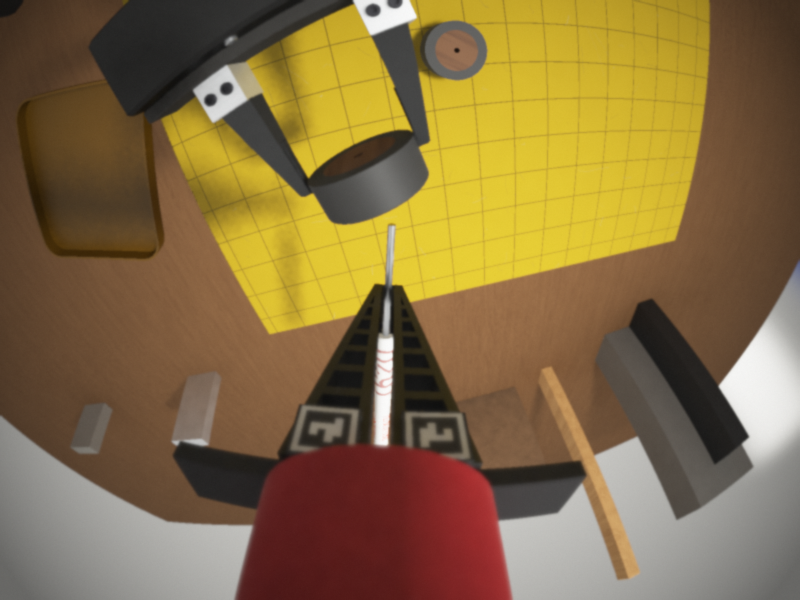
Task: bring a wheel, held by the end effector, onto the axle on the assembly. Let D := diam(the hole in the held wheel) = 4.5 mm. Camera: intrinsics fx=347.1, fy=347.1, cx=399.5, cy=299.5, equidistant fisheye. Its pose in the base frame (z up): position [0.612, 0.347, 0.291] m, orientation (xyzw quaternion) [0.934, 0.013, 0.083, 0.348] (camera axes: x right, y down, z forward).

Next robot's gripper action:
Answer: Tilt the wheel's tail end 26° right and 8° to the far side, pivoting on its leading end. Move the wheel 7.0 mm right and 4.7 mm to the near side. Then guide it straight on.
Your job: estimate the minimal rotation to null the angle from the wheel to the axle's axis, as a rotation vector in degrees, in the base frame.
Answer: [-4, -3, -27]
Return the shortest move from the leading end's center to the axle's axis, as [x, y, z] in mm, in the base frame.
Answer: [6.3, 0.6, 5.5]
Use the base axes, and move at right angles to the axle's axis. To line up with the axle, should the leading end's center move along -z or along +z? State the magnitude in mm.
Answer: +z, 5.5 mm
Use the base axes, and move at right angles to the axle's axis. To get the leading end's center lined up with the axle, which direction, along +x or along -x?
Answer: +x
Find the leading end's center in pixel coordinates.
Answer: [377, 192]
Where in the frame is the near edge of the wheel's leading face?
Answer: [378, 217]
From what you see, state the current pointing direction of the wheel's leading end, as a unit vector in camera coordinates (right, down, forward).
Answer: [0.38, 0.68, 0.62]
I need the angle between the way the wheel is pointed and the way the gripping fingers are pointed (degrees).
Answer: 0°
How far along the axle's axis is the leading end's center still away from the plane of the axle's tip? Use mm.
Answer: 13.1 mm
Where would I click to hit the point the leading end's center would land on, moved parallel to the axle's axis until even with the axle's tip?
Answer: [376, 220]
